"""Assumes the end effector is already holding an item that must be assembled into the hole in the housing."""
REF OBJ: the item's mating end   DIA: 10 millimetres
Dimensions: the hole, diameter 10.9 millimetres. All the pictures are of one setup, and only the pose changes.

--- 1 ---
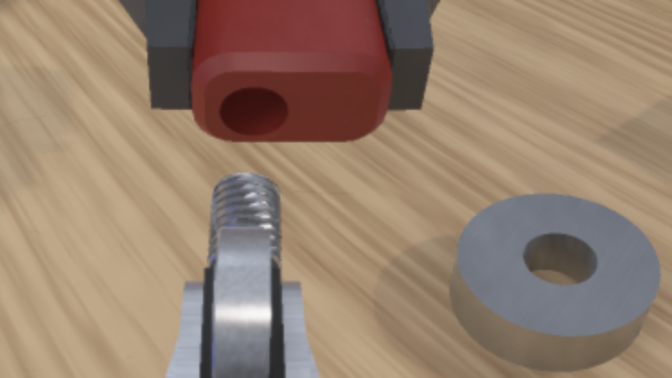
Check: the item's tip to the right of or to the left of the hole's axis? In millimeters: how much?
left, 1.3 mm
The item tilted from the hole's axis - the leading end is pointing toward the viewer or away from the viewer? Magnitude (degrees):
away, 0.5°
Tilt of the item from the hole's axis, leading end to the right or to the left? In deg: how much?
right, 1.2°
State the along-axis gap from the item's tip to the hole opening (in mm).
16.2 mm

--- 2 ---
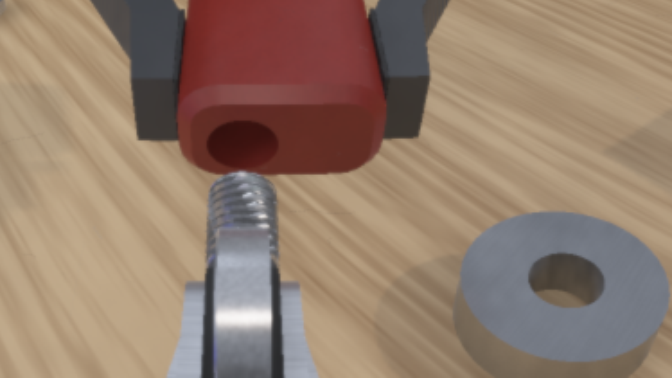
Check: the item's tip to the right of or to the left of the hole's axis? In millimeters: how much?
0.0 mm
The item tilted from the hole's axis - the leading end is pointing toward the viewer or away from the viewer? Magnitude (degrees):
0.0°
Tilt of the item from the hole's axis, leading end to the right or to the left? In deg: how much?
0.0°
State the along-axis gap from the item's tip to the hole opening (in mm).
9.4 mm

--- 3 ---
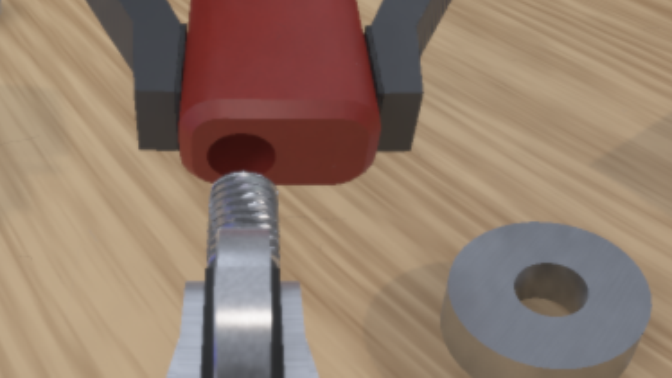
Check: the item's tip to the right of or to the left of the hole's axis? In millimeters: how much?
right, 0.4 mm
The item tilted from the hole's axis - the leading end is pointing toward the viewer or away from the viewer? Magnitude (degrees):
away, 0.2°
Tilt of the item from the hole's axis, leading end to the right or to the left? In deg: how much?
right, 0.4°
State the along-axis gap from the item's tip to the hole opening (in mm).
11.2 mm

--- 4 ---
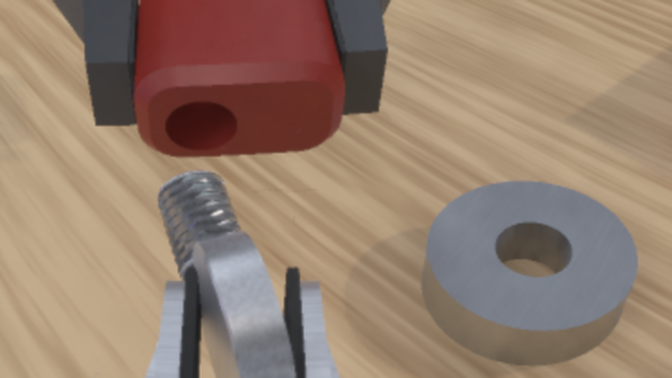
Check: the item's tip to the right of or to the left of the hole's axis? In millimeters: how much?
left, 2.0 mm
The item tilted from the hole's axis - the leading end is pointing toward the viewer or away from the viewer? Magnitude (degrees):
toward, 4.5°
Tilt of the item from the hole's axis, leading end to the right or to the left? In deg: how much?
left, 13.4°
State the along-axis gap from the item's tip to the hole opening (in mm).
11.2 mm

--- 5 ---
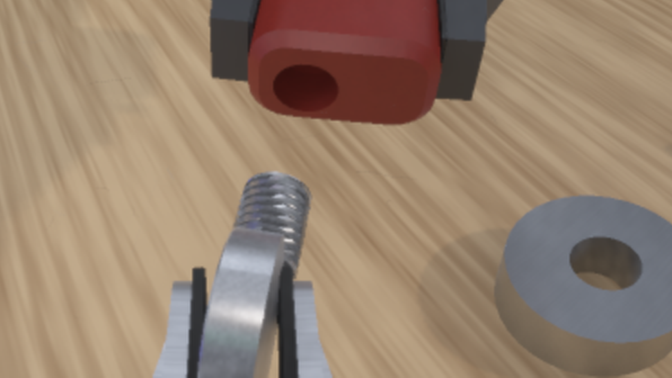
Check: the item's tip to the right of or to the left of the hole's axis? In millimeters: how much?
left, 1.8 mm
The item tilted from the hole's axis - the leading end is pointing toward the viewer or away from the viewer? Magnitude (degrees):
toward, 0.2°
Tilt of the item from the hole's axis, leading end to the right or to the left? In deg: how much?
right, 2.5°
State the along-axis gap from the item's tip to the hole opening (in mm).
23.3 mm

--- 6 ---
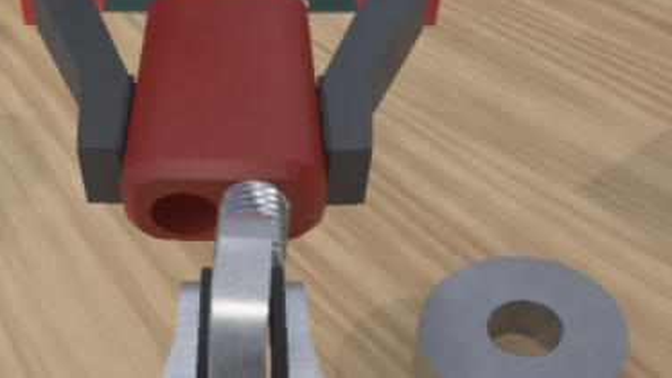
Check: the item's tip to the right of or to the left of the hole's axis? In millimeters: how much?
right, 10.4 mm
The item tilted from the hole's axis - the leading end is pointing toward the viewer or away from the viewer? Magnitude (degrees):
away, 10.0°
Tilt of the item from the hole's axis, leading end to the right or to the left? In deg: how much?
right, 4.4°
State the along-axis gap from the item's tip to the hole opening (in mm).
3.6 mm

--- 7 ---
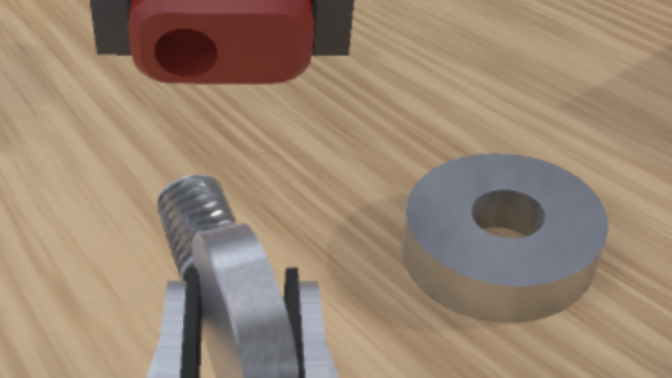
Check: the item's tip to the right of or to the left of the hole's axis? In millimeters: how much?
right, 2.2 mm
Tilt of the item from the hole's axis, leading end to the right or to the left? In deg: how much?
left, 18.1°
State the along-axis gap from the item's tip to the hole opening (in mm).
30.7 mm

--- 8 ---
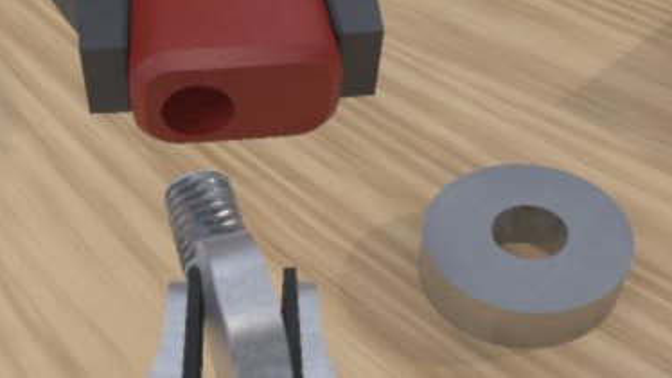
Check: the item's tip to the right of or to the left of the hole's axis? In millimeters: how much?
left, 1.0 mm
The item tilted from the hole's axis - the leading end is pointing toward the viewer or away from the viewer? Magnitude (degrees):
toward, 3.4°
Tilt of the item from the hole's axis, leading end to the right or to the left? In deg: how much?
left, 9.3°
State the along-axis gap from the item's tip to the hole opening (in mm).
11.6 mm
